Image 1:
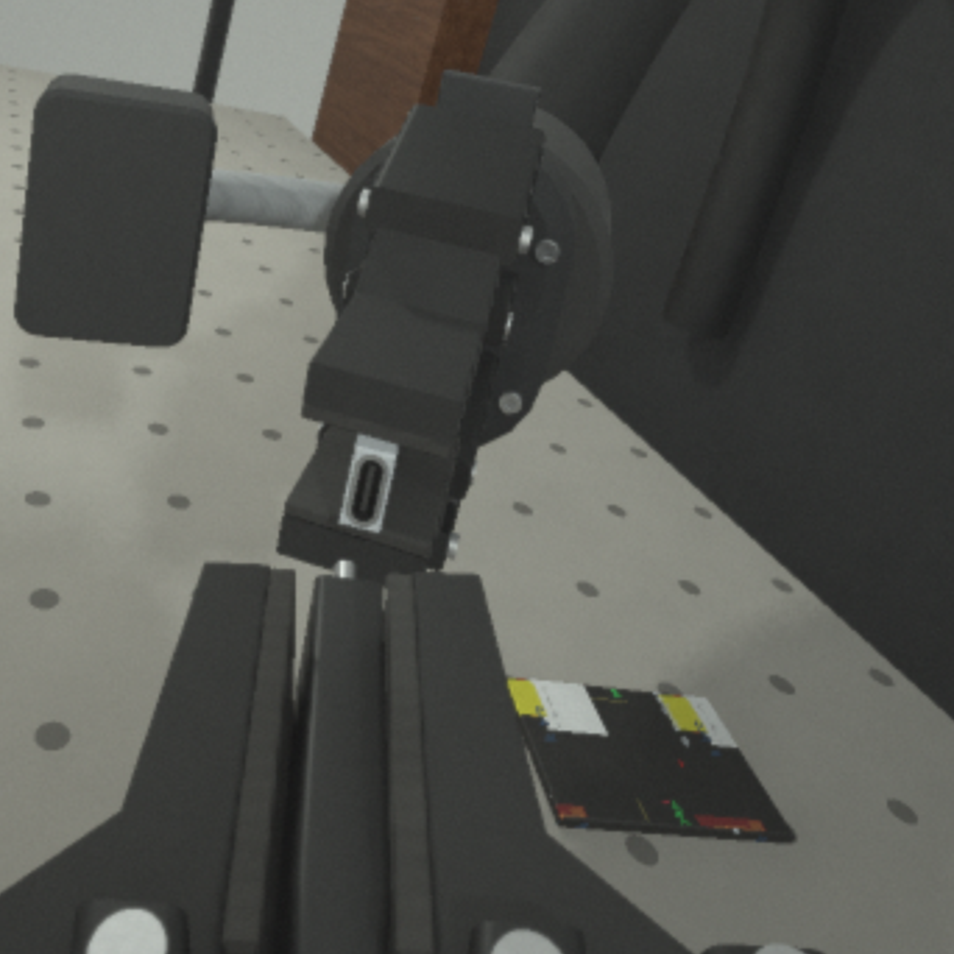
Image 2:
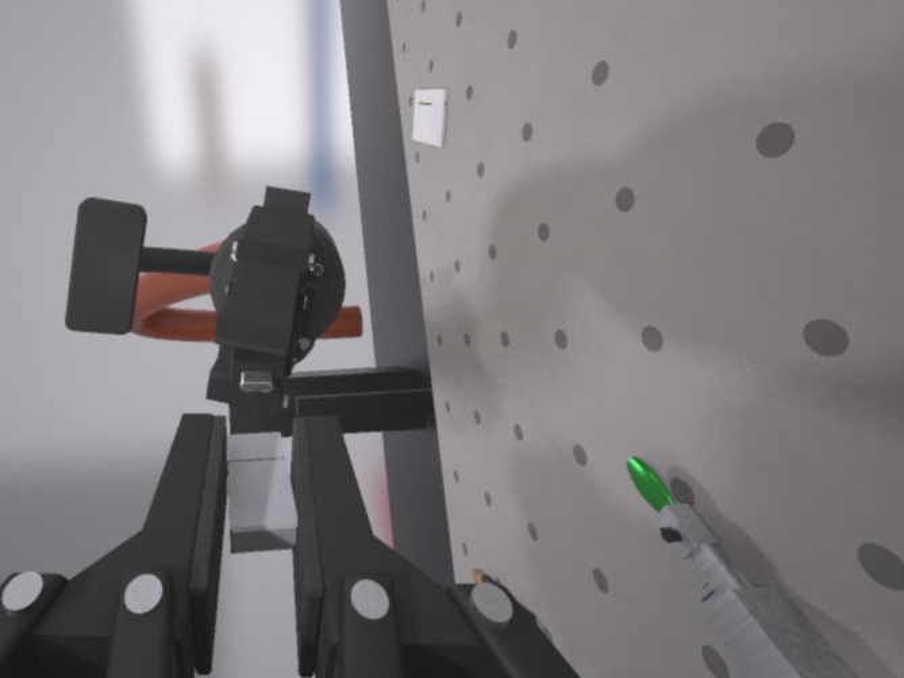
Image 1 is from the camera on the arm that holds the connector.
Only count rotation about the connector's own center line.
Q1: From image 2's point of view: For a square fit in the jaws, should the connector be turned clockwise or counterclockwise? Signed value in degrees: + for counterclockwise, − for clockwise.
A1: -7.1
